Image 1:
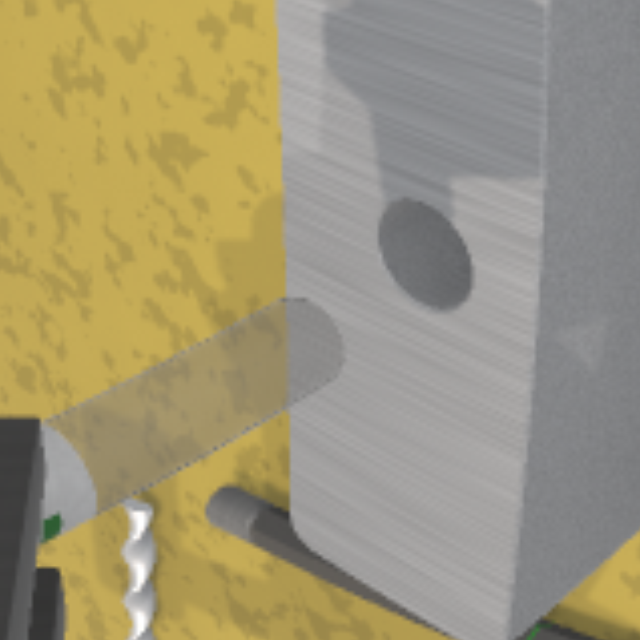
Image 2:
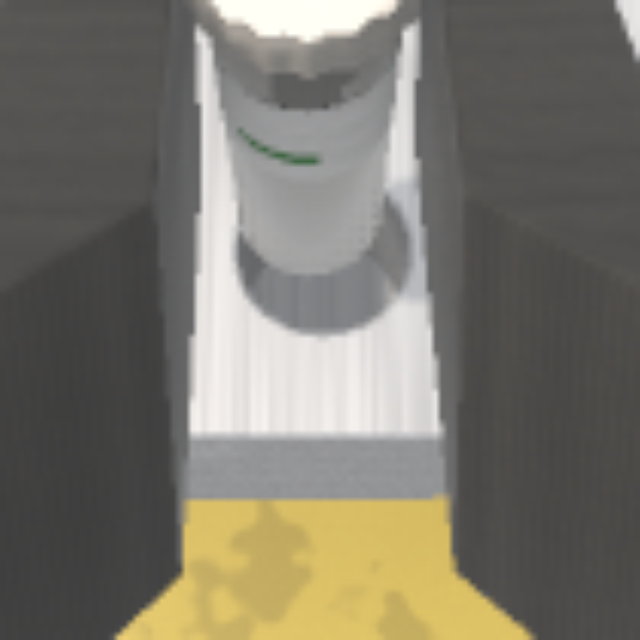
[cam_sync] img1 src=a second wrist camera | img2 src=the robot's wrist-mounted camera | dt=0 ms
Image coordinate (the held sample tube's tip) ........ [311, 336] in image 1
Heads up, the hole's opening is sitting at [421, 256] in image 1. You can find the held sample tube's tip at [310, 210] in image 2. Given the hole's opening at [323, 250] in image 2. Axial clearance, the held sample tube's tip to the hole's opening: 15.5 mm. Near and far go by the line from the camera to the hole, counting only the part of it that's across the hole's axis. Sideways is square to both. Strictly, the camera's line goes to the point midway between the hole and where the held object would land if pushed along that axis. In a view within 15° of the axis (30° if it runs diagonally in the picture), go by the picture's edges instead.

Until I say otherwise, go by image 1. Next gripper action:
Move the held sample tube 1.1 mm toward the top of the picture. Then guide it straight in.
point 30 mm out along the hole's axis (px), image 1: [183, 394]
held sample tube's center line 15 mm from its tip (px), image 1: [184, 408]
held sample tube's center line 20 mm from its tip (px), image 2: [308, 133]
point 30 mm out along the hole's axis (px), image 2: [325, 146]
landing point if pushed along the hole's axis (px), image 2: [310, 258]
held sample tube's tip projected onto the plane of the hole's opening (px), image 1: [426, 266]
